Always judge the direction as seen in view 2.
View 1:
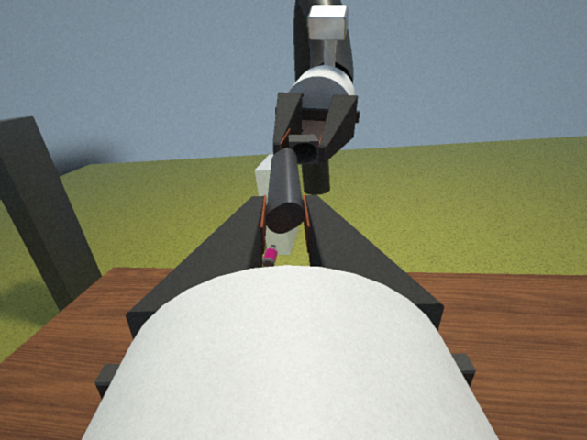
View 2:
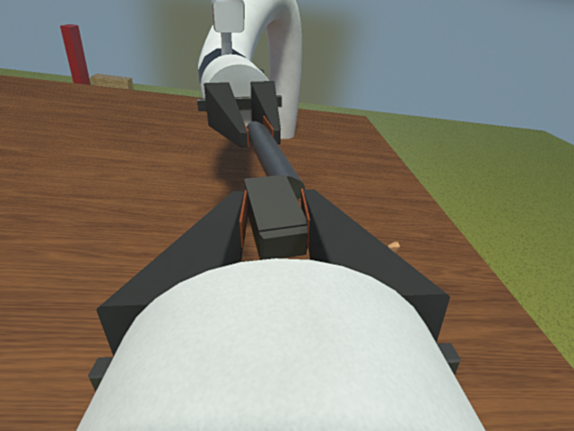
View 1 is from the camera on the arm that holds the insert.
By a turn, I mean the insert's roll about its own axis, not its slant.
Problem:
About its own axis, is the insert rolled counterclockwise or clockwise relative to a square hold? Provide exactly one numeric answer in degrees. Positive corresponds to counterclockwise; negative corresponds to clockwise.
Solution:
-31
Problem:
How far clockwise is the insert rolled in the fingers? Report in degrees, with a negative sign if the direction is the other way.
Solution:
31
